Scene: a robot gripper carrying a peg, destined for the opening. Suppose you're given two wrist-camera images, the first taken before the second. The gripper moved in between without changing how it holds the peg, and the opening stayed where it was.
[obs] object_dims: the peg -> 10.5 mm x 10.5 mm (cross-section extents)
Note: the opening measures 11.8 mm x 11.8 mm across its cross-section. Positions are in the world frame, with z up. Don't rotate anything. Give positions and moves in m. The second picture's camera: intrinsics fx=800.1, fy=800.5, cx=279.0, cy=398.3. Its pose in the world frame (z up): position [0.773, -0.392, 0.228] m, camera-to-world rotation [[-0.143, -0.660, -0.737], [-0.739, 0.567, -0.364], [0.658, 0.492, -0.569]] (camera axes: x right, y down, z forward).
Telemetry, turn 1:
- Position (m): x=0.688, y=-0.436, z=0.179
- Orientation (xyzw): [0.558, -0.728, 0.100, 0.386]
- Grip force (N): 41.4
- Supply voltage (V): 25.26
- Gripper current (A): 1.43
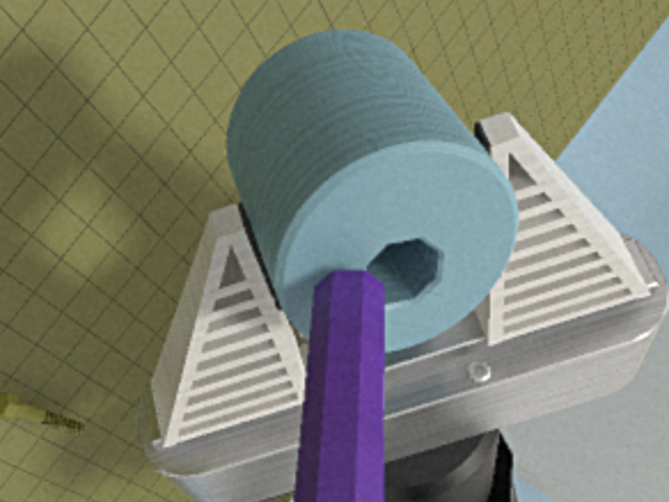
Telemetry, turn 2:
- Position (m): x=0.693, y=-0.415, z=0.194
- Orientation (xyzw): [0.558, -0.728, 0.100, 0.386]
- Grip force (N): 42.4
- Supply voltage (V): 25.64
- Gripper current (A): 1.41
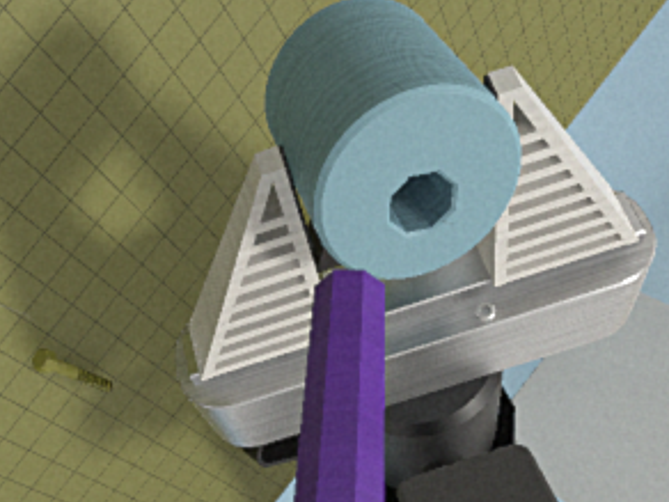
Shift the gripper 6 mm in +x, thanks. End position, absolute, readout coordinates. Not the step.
x=0.699, y=-0.415, z=0.194
